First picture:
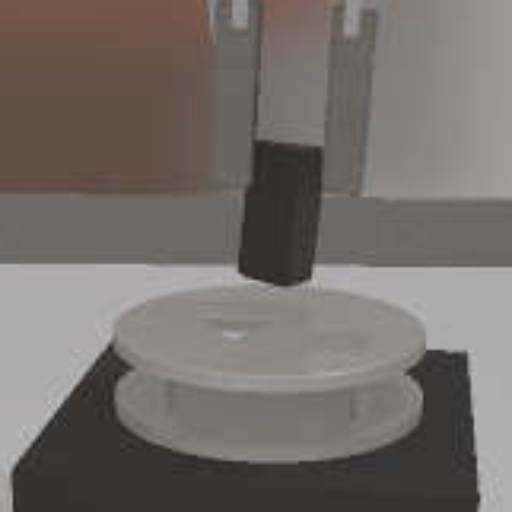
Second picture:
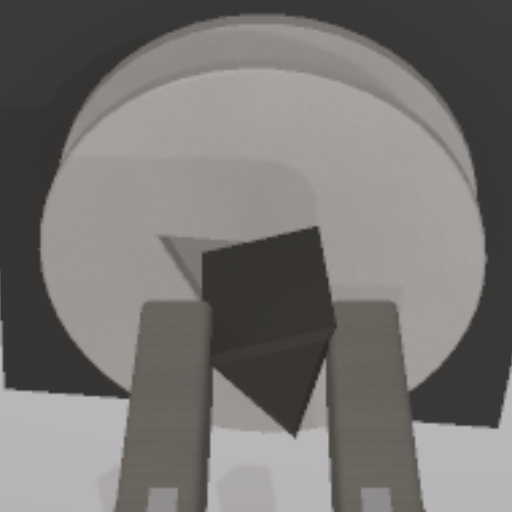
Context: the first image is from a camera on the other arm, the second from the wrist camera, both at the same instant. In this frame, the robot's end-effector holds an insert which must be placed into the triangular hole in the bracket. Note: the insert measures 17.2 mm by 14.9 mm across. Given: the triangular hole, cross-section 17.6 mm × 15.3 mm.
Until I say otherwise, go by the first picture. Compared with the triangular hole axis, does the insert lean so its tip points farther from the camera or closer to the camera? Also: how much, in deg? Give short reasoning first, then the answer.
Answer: If it were straight, the insert would be seen about 75° from end-on
It's seen about 83° from end-on
Its back end leans 83 - 75 = 8° farther from the camera, so its tip points closer to the camera
=> 8° closer
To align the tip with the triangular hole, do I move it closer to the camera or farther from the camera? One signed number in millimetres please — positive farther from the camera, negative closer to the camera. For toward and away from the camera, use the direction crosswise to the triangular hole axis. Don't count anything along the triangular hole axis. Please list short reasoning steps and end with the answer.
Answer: The first picture: tip at [278, 282], triangular hole at [237, 324]
The second picture: tip at [267, 265], triangular hole at [214, 268]
Let g be the gap along the axis, d the offset away from the first picture's camera, and s the offset to the right in the first picture
s ≈ 8.9 mm
In the first picture it looks 9.3 mm out along the axis: 0.96 g + 0.29 d = 9.3
In the second picture it looks -1.4 mm out along the axis: 0.6 g - 0.79 d - 0.15 s = -1.4
Solving: g = 7.9 mm, d = 6.1 mm
=> -6.1
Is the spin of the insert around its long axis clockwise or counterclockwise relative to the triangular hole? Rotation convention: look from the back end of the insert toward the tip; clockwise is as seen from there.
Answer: counterclockwise
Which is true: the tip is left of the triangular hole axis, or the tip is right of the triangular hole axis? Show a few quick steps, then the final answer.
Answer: Tip at [278, 282], triangular hole at [237, 324]
Gap along the axis ≈ 7.9 mm
Pushed straight in, it lands at [278, 317]
Its miss has a component of 40.3 px right
Scale that way ≈ 4.54 px/mm
Offset = 40.3 / 4.54 = 8.9 mm
=> right
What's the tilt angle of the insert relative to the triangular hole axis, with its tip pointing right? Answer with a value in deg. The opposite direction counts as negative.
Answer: -6
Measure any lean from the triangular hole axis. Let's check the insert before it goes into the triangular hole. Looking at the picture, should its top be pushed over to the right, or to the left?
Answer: Left
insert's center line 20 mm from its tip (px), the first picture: [289, 191]
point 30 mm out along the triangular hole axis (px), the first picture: [238, 187]
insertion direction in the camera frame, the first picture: [-0.02, 0.93, 0.36]
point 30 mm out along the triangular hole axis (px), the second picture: [196, 400]
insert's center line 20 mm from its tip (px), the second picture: [274, 337]
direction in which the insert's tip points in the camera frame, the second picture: [-0.05, -0.40, 0.92]
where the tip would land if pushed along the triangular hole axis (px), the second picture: [270, 234]
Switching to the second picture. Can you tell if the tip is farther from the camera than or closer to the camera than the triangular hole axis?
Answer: closer
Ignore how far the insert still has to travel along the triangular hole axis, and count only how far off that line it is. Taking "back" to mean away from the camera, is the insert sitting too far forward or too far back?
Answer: too far forward
